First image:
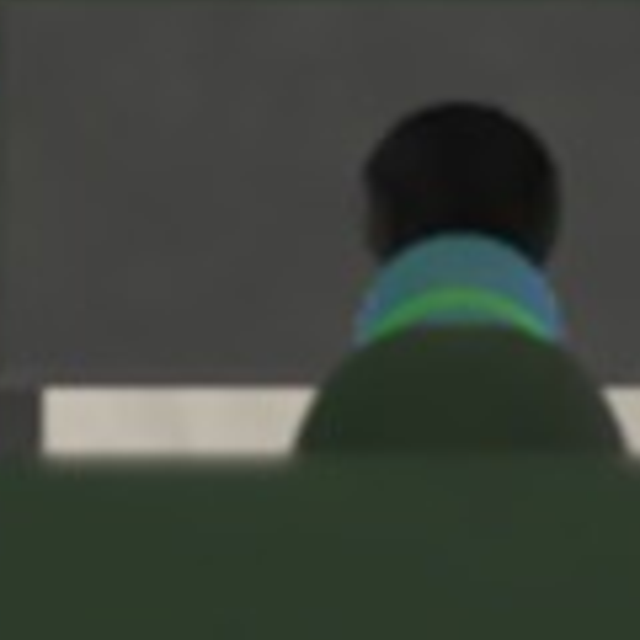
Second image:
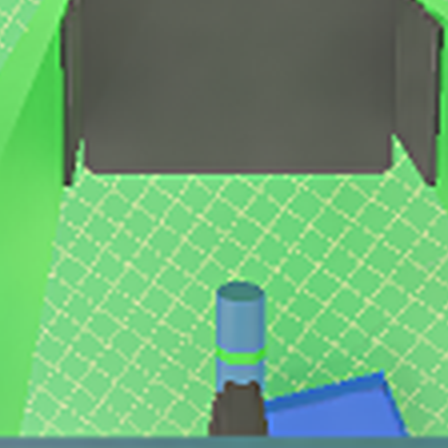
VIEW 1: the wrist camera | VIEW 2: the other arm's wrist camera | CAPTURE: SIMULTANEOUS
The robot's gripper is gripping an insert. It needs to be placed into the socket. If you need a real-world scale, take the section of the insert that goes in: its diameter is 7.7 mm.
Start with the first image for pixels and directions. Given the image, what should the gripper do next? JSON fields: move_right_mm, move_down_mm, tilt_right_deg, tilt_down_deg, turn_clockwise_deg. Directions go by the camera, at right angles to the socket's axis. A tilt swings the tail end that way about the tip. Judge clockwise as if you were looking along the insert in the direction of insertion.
{"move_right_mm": 0.0, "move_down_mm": 0.1, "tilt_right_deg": 0, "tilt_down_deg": 0, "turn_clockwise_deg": 0}
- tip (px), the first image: (460, 335)
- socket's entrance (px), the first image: (460, 203)
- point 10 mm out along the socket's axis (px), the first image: (460, 262)
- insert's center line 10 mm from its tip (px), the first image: (460, 414)
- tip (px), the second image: (240, 291)
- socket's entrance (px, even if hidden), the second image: (241, 158)
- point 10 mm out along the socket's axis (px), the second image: (241, 222)
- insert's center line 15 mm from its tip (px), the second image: (240, 384)
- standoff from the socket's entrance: 0.021 m
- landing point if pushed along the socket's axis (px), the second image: (241, 158)
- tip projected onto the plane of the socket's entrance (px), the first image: (460, 200)
